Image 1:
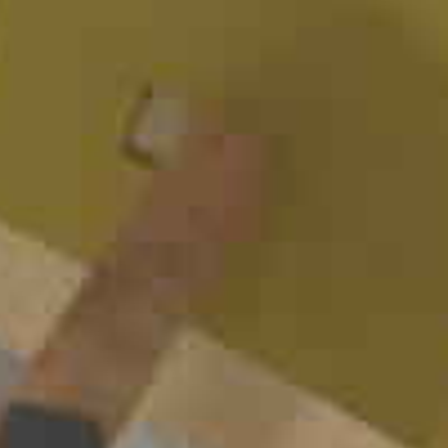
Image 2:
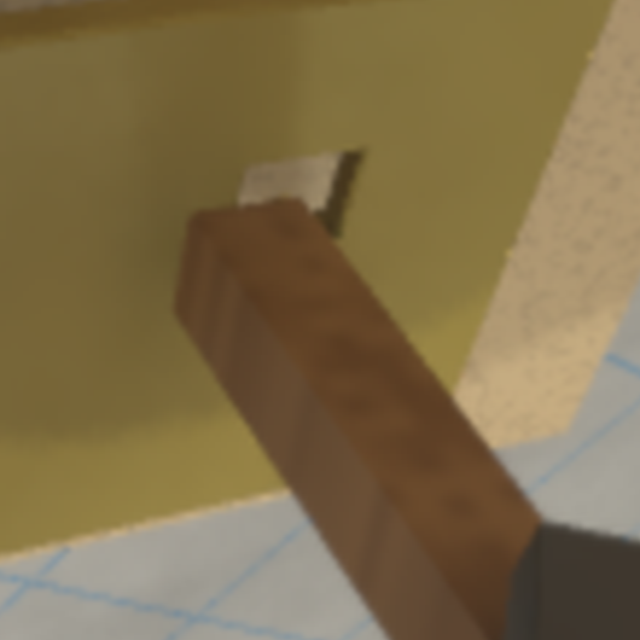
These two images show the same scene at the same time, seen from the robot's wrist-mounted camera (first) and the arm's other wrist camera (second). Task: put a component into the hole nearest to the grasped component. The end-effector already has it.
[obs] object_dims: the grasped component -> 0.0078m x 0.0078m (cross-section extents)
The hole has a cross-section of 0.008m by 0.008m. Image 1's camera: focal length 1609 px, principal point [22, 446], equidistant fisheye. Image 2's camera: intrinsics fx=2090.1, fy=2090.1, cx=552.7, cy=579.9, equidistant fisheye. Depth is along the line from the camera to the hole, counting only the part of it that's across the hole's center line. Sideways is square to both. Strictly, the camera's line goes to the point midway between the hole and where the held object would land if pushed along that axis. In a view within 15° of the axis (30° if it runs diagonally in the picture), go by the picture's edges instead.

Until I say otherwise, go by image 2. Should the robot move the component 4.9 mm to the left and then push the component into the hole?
Not yet. That move goes the wrong way. Swing the component's tail end 6 deg to the left and 9 deg away from the viewer, pivoting on its leading end. Roll it 3 deg anticlockwise, as seen from its tail end. Shift the component 4.9 mm to the right. Then slide it straight in.
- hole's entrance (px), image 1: [176, 144]
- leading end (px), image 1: [229, 153]
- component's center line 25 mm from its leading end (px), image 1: [93, 369]
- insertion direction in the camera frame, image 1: [0.40, -0.64, 0.66]
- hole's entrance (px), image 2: [295, 204]
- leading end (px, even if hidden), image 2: [232, 249]
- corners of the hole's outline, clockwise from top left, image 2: [249, 169], [365, 151], [338, 236], [226, 256]
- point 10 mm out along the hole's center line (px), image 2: [356, 320]
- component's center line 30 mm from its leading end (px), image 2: [457, 568]
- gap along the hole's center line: 0.8 mm
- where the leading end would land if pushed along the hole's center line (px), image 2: [227, 239]
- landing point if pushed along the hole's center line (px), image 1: [232, 148]
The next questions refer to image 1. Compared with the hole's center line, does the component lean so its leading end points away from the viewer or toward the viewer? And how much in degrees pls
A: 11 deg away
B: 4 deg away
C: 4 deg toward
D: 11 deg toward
D
